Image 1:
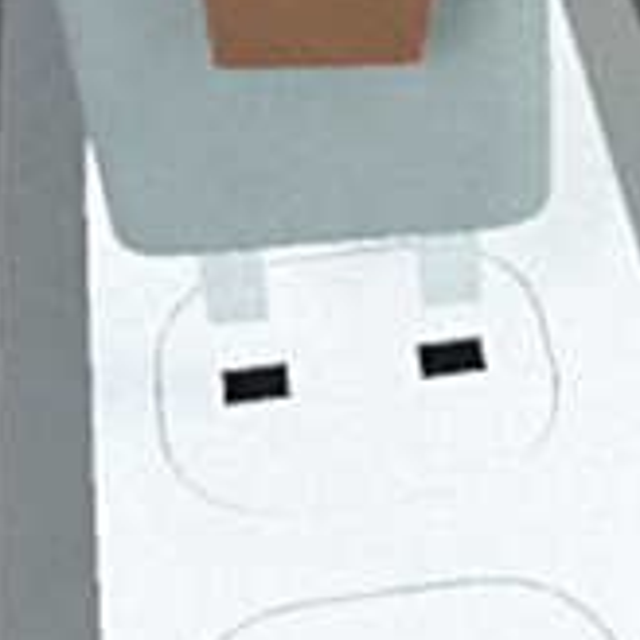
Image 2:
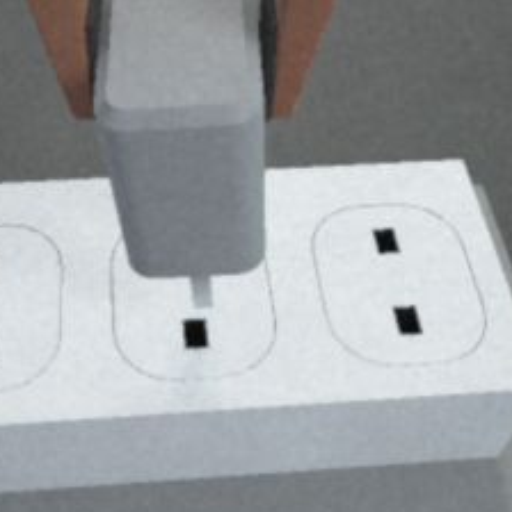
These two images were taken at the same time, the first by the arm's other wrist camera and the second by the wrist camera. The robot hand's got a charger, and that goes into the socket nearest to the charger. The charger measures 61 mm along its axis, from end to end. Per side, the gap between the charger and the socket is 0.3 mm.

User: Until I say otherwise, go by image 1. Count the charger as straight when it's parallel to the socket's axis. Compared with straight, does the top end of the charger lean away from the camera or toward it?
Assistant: away
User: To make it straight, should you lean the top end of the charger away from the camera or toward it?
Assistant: toward
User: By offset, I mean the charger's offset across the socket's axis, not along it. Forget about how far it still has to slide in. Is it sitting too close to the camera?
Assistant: Yes
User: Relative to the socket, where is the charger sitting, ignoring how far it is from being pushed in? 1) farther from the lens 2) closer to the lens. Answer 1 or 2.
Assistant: 2
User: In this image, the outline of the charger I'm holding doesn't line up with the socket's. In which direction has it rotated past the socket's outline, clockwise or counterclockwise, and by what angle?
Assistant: Clockwise, 4°.
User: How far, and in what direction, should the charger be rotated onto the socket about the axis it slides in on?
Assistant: 4 degrees counterclockwise
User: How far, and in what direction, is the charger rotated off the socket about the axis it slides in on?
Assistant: 4 degrees clockwise
